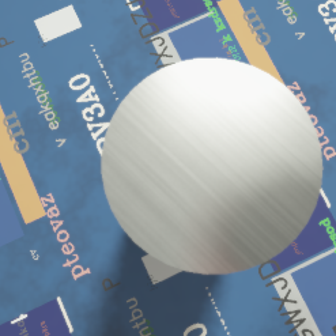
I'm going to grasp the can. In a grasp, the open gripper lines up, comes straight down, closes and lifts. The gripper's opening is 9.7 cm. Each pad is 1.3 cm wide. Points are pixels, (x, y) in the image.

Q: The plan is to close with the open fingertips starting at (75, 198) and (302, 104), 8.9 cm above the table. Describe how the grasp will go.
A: It's held firmly, and lifts cleanly.
